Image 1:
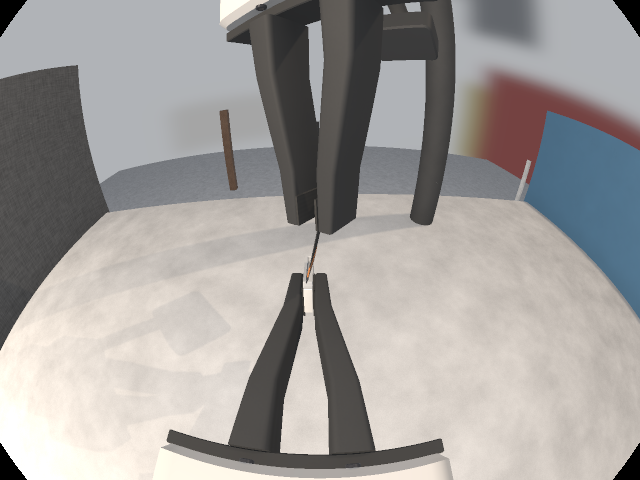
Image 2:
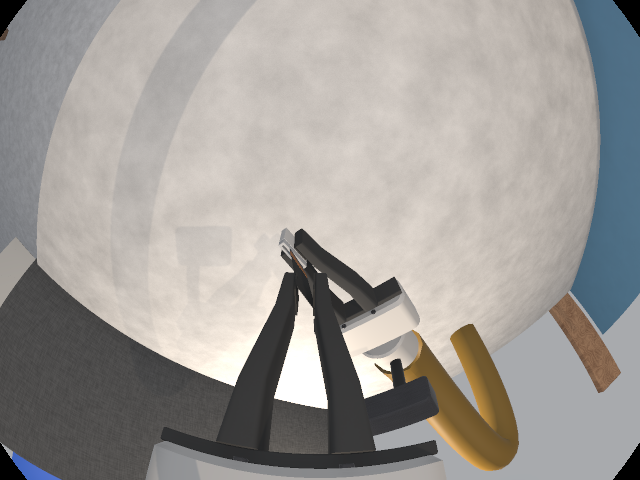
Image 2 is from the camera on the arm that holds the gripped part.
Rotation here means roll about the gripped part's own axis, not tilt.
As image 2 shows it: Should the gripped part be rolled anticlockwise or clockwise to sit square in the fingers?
clockwise
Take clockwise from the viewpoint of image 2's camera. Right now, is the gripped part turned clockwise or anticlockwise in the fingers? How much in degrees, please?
29° anticlockwise
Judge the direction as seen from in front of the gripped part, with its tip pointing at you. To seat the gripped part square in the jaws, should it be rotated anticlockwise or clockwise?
anticlockwise
